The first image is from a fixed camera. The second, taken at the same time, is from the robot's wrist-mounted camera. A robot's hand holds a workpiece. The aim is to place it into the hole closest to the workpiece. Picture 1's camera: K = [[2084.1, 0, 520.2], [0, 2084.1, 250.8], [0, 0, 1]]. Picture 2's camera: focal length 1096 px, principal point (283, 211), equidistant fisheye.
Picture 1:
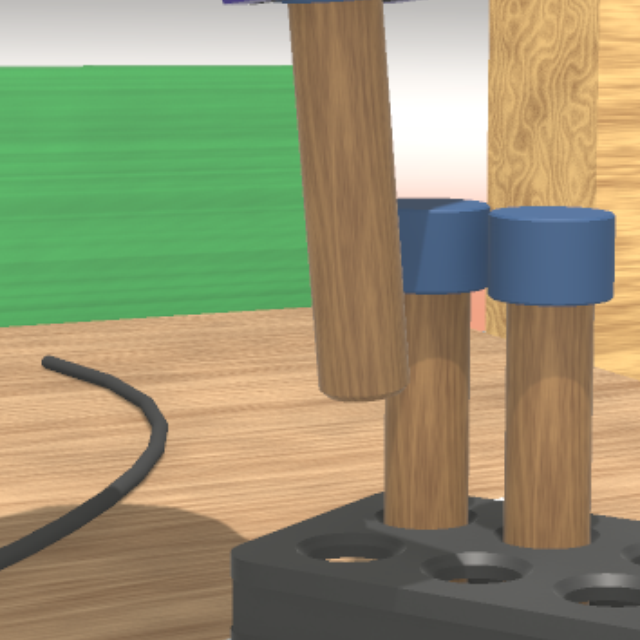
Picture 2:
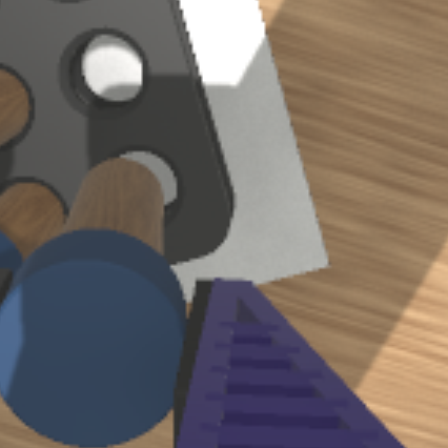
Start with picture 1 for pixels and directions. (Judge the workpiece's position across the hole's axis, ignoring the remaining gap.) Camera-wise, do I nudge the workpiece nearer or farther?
farther
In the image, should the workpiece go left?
Yes
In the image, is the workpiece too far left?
No
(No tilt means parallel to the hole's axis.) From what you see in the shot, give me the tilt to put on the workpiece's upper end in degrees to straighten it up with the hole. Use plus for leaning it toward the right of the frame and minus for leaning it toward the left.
5°
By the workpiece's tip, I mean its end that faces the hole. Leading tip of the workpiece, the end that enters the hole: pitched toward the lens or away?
Away
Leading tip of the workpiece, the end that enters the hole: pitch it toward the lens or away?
Toward the lens
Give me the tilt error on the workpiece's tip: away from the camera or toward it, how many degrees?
Away from the camera, 5°
